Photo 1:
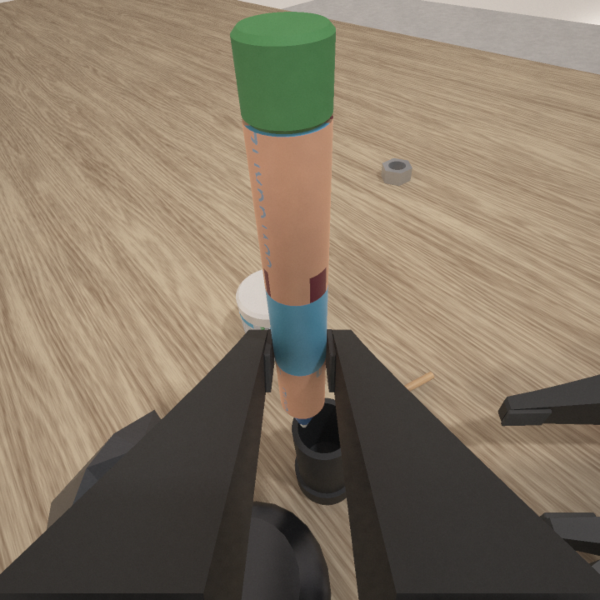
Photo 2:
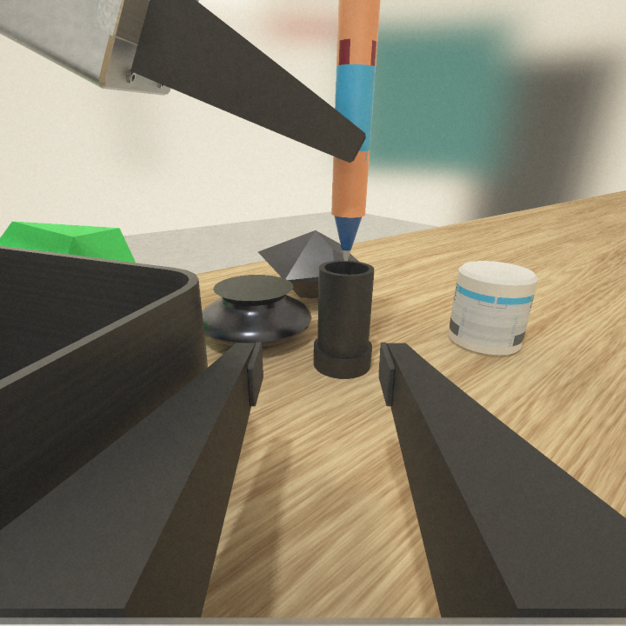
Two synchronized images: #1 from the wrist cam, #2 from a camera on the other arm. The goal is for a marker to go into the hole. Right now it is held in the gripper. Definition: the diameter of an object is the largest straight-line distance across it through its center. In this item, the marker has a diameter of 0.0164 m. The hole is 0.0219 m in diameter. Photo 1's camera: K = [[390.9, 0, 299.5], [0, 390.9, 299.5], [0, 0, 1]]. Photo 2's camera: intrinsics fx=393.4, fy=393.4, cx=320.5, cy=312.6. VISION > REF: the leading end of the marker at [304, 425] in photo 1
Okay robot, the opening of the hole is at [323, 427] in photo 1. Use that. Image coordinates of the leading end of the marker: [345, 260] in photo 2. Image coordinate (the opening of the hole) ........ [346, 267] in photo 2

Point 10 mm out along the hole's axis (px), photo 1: [323, 416]
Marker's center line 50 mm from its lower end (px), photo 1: [300, 357]
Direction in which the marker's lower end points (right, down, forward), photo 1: [0.03, 0.68, 0.73]
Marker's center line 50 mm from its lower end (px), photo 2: [351, 154]
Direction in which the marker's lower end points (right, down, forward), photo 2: [-0.02, 0.90, 0.43]
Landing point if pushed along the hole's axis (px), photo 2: [345, 263]
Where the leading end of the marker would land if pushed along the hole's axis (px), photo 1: [304, 427]
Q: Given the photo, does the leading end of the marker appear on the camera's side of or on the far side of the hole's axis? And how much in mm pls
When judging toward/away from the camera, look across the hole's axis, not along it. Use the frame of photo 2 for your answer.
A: Far side, 8 mm
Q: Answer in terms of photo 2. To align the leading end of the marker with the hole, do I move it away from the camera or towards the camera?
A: Towards
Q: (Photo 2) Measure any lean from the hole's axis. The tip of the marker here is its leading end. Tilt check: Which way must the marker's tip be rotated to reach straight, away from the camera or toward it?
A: The tip must be rotated 2° toward the camera.
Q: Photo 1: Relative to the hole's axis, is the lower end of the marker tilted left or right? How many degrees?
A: Left, 2 degrees
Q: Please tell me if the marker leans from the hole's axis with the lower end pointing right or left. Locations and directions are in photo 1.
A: Left
